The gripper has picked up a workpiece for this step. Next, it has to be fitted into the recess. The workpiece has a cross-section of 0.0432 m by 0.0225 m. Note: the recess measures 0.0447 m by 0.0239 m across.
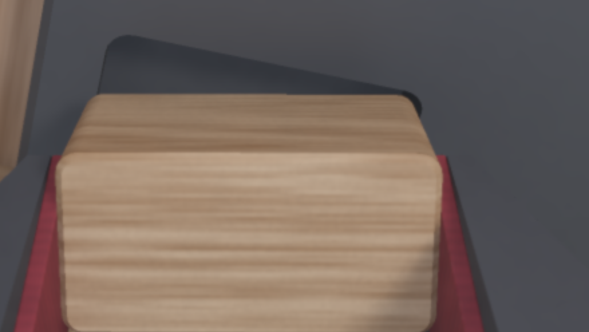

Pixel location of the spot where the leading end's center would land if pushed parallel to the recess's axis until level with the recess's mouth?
(249, 134)

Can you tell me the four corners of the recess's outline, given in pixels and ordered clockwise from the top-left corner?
(109, 30), (428, 95), (378, 225), (81, 169)

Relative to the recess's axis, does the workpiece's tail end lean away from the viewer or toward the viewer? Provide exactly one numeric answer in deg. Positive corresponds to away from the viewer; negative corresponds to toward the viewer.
-14

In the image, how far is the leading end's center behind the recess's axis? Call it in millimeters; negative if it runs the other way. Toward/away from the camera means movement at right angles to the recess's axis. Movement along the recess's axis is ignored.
0.1

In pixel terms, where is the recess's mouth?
(251, 133)

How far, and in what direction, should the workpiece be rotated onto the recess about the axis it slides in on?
13 degrees clockwise

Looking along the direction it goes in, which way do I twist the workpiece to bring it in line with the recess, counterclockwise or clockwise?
Twist it 13° clockwise.

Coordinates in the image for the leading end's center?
(249, 172)

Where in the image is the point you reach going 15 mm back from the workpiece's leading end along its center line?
(248, 225)

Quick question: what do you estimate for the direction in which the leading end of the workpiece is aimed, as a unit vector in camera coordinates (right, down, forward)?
[0.01, -0.21, 0.98]

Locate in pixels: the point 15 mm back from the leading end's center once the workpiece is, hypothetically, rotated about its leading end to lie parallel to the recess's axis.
(249, 252)

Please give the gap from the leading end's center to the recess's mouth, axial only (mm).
8.5 mm
